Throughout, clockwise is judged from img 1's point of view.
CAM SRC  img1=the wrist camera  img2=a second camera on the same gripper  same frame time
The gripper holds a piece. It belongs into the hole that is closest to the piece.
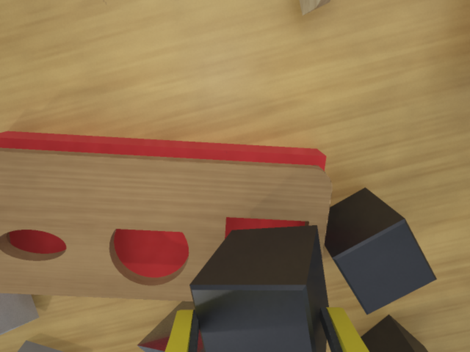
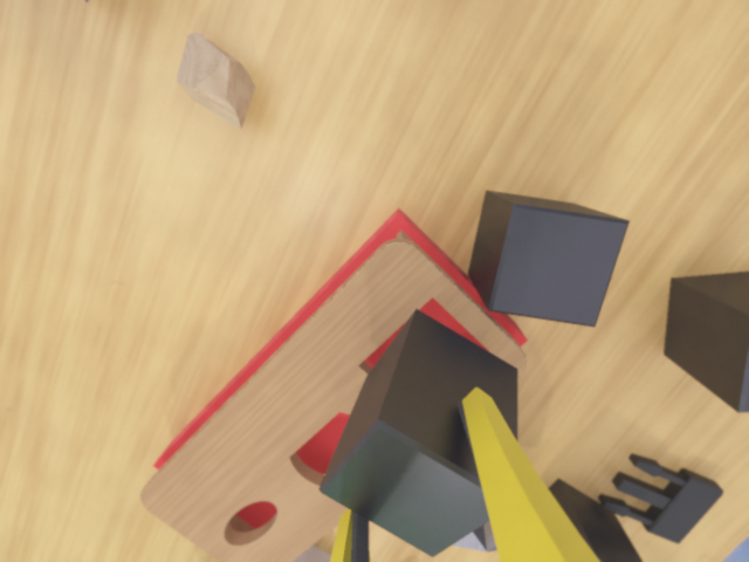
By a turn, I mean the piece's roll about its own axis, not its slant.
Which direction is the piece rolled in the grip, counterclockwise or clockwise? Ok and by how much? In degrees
counterclockwise, 10 degrees
